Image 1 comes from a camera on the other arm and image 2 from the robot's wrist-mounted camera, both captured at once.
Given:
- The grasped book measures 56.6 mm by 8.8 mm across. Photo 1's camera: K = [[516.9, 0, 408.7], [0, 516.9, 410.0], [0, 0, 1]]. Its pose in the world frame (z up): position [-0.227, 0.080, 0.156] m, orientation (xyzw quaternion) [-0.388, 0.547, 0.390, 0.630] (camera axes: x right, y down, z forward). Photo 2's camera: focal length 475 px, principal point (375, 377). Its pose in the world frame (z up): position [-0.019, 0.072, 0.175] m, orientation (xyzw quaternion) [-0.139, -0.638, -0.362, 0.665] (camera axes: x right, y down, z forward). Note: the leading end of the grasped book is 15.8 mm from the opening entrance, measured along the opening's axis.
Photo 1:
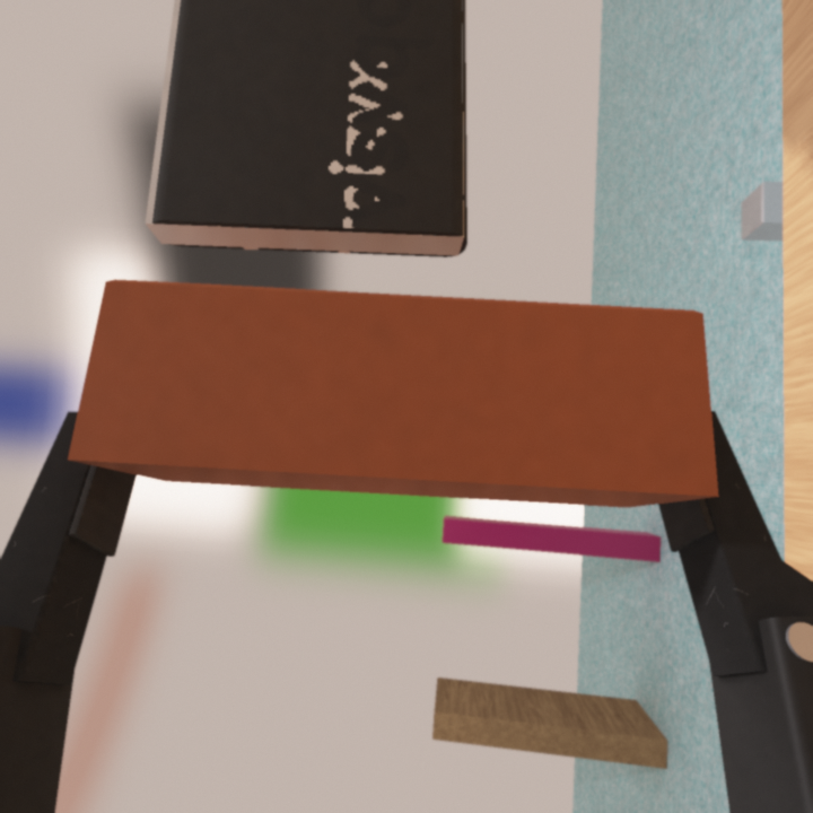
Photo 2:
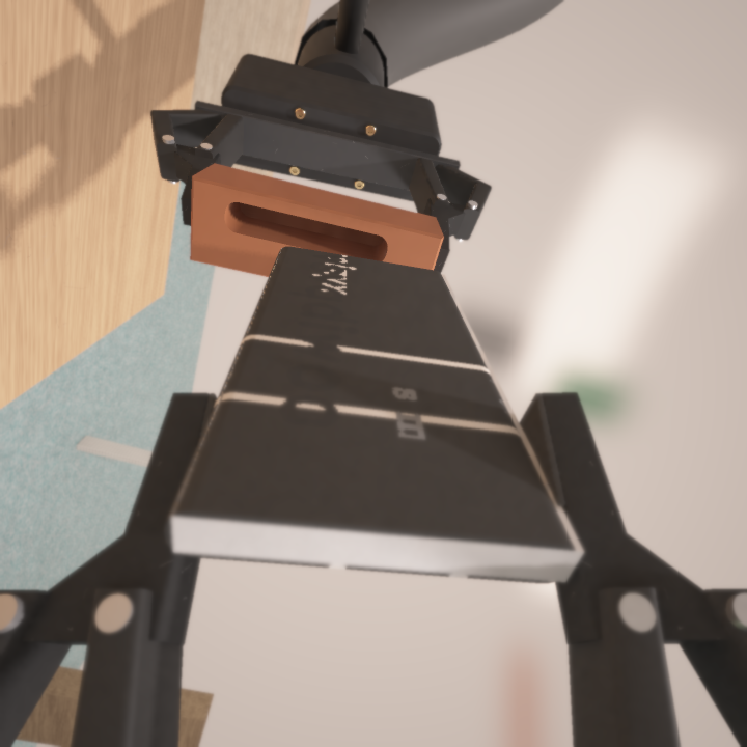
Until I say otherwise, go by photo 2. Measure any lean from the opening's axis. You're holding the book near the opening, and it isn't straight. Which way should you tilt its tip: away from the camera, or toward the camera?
toward
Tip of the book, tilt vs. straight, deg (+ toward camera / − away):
-1.9°
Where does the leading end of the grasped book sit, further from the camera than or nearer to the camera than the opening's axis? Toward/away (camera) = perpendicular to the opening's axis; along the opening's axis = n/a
further
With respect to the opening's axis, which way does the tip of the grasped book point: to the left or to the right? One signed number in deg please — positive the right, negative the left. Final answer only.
-2.2
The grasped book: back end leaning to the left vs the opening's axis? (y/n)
no
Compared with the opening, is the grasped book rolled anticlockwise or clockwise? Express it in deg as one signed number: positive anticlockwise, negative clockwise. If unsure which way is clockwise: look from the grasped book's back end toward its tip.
2.8
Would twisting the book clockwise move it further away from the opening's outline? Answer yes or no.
No
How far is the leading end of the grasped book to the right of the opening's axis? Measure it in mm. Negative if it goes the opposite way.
21
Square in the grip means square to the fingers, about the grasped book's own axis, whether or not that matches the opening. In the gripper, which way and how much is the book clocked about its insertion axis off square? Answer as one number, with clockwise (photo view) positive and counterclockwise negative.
10.4°
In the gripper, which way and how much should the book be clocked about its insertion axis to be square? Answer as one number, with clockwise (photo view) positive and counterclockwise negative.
-10.4°
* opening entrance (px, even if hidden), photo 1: (424, 320)
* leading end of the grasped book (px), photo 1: (312, 240)
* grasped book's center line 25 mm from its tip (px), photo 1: (319, 121)
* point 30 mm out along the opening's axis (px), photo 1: (432, 167)
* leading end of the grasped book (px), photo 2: (362, 270)
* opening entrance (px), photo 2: (307, 234)
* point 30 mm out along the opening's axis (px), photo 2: (295, 262)
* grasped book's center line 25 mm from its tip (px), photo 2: (363, 298)
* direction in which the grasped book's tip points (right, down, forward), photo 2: [-0.05, -0.52, 0.85]
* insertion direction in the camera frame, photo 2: [0.00, -0.54, 0.84]
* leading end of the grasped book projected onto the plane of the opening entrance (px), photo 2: (363, 255)
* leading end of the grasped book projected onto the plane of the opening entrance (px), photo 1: (303, 321)
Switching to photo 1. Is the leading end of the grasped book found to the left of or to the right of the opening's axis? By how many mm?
21 mm left
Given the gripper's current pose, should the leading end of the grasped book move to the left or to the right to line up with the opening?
right
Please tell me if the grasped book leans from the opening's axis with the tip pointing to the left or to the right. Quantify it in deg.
2.5° right
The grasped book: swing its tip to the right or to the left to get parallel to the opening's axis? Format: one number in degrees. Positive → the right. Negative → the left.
-2.5
